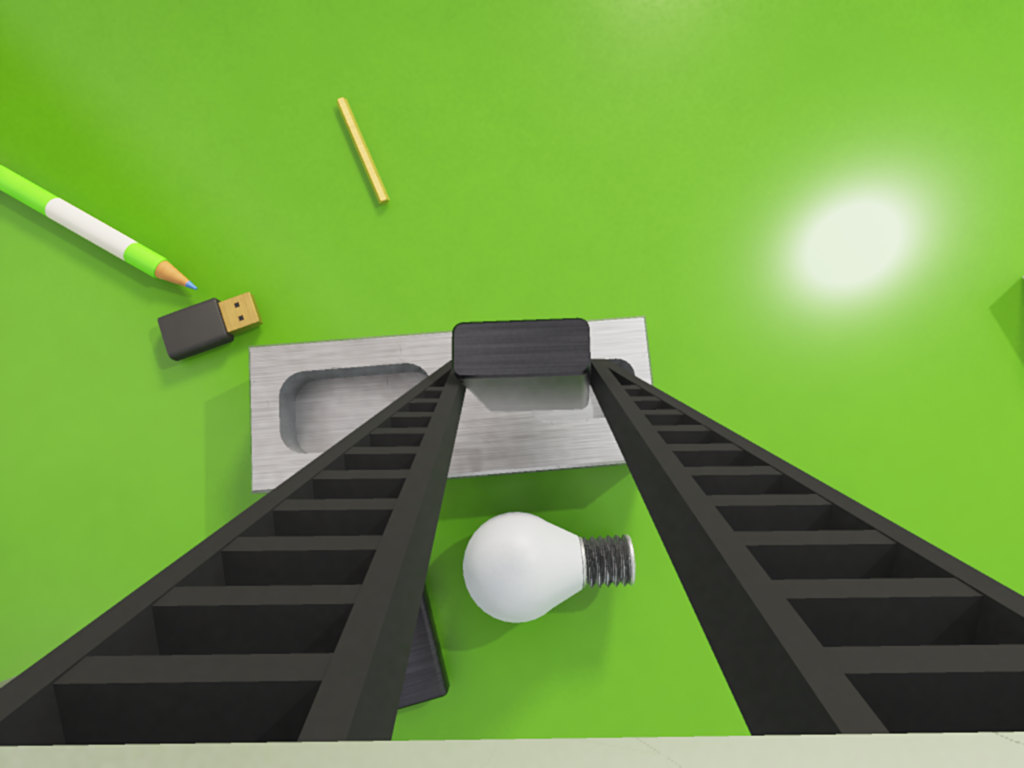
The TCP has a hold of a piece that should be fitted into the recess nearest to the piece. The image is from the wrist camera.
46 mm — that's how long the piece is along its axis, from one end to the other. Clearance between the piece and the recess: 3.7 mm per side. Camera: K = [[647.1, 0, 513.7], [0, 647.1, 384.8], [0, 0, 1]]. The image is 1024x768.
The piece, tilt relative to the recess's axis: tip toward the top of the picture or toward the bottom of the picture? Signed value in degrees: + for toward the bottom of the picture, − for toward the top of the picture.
+2
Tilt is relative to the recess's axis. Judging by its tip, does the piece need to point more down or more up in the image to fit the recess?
up
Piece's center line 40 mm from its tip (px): (522, 354)
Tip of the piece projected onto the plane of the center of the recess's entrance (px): (531, 406)
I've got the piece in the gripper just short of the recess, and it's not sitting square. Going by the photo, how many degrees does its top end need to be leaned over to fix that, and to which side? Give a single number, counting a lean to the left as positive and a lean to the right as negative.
-7°
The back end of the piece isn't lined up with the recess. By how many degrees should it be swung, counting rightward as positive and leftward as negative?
+7°
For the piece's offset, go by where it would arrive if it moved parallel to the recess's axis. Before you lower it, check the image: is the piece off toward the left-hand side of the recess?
Yes
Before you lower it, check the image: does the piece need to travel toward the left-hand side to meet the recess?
No
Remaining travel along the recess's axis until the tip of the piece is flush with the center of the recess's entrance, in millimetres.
Unclear when looking along the axis: about 22 to 44 mm. A side view would help.
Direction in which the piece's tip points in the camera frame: [0.10, 0.18, 0.98]
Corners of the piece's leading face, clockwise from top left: (487, 371), (585, 368), (586, 407), (487, 409)
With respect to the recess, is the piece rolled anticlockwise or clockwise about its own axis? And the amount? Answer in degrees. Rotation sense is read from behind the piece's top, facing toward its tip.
Clockwise, 4°
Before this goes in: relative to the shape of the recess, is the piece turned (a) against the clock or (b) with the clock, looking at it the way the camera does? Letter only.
b
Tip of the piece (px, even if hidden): (536, 389)
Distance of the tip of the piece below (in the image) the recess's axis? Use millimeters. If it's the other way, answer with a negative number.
+5.2
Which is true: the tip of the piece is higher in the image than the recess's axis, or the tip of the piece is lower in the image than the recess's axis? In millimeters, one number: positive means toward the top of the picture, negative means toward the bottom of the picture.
-5.2
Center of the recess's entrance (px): (582, 389)
